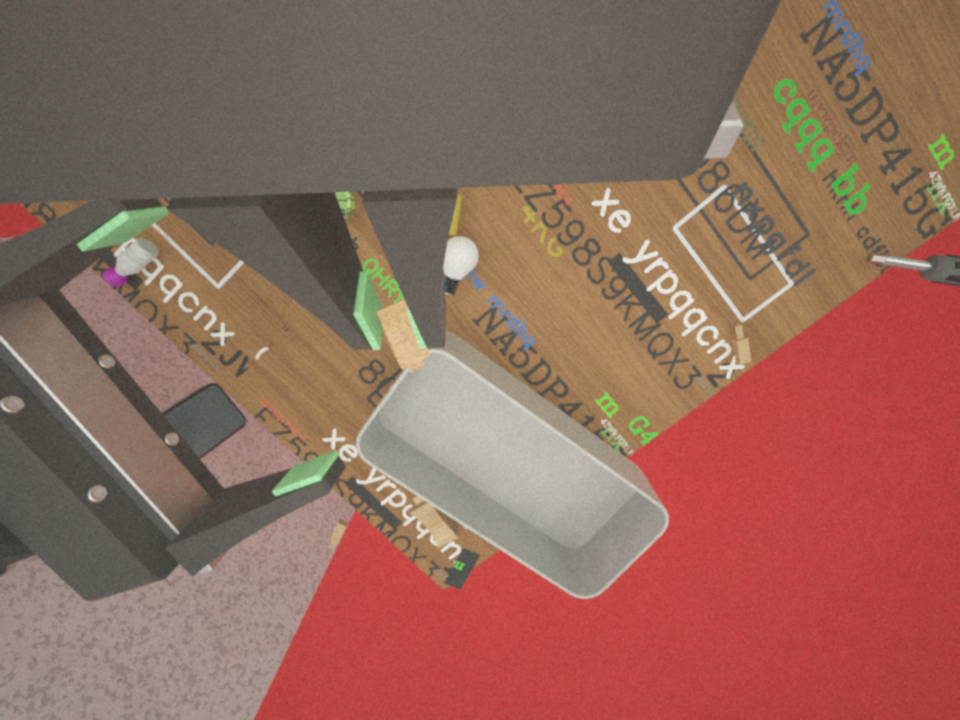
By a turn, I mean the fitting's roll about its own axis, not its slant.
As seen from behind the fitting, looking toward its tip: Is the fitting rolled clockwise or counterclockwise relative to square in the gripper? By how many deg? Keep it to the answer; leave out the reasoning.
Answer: 28° counterclockwise

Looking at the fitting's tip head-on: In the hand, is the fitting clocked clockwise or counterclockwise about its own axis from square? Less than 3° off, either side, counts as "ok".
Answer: clockwise

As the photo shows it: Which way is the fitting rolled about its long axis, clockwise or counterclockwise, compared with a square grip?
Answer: counterclockwise
